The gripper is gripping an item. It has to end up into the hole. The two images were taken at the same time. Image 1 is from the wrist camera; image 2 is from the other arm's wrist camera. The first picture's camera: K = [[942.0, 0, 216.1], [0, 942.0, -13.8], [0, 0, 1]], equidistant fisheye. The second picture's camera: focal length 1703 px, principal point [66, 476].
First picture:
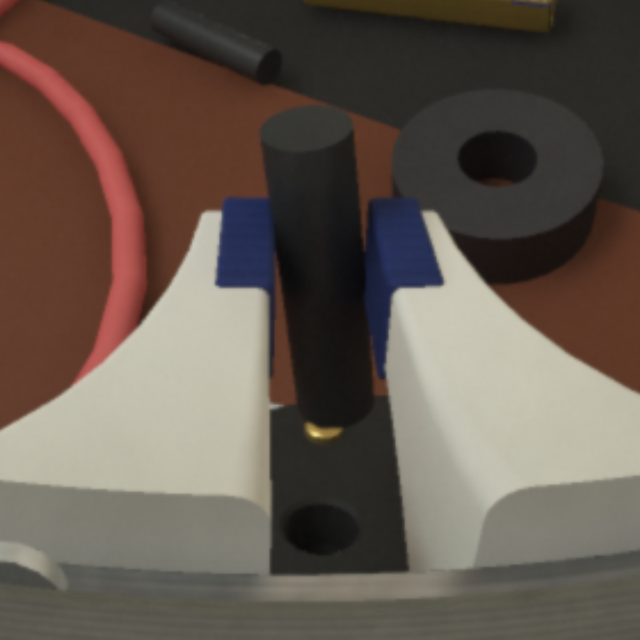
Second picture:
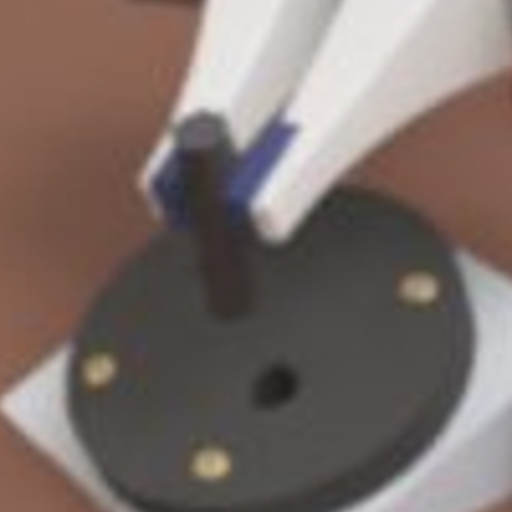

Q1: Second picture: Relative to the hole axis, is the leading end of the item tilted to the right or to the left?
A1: left
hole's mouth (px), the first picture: [321, 525]
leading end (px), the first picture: [335, 401]
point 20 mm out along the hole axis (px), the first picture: [331, 407]
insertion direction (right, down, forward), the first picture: [0.00, 0.97, 0.23]
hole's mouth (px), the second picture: [272, 385]
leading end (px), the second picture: [233, 302]
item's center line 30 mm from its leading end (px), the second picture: [205, 162]
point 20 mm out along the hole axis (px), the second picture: [236, 310]
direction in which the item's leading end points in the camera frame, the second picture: [0.21, 0.63, 0.75]
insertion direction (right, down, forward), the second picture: [0.38, 0.58, 0.72]
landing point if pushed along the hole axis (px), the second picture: [271, 382]
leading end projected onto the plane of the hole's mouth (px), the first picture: [325, 528]
